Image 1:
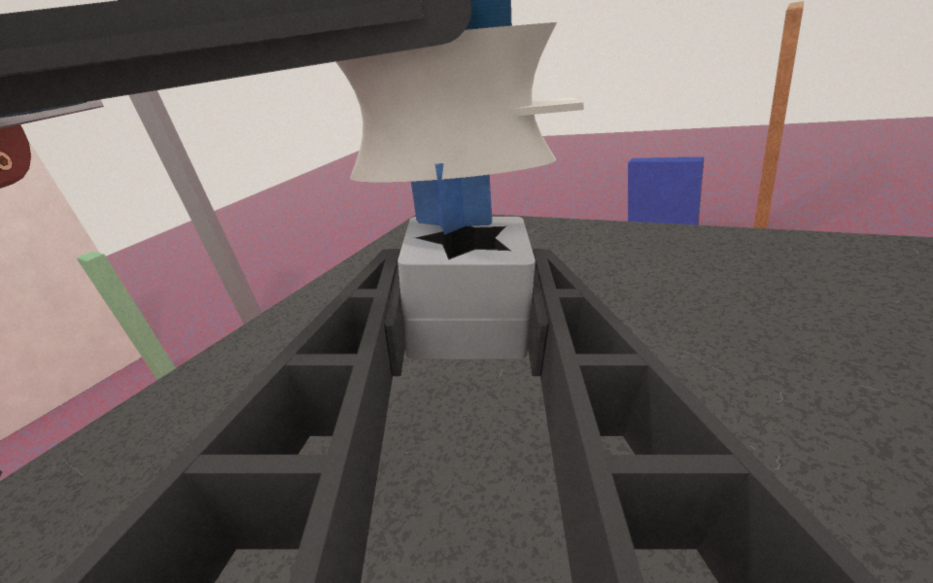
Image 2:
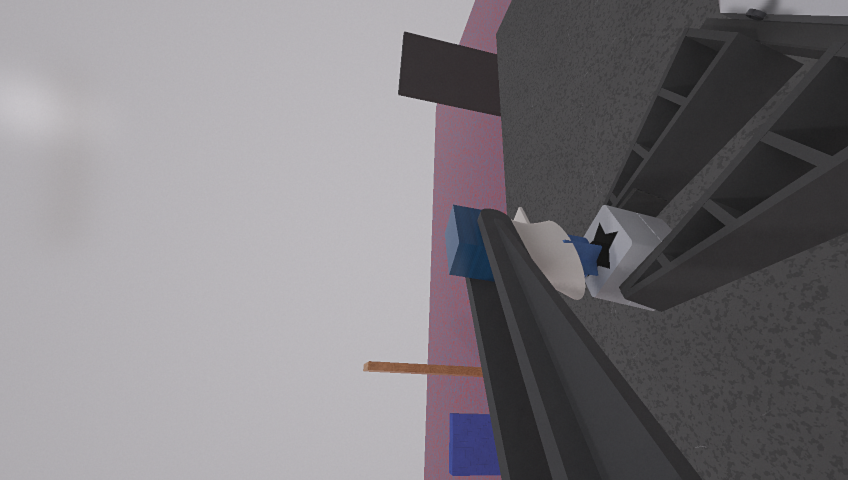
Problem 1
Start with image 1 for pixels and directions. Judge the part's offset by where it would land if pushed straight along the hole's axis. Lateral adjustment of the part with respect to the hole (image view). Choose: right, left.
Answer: Right
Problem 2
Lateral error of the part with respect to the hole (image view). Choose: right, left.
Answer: Left
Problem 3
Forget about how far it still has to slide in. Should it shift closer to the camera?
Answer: Yes
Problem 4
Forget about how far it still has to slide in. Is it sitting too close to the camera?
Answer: No
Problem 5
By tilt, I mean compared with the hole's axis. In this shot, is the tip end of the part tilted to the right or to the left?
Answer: It's tilted to the right.
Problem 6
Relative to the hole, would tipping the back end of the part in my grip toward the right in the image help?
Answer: Yes
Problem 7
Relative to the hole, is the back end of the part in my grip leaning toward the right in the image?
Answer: No
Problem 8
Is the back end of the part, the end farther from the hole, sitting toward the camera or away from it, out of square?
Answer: Away from it
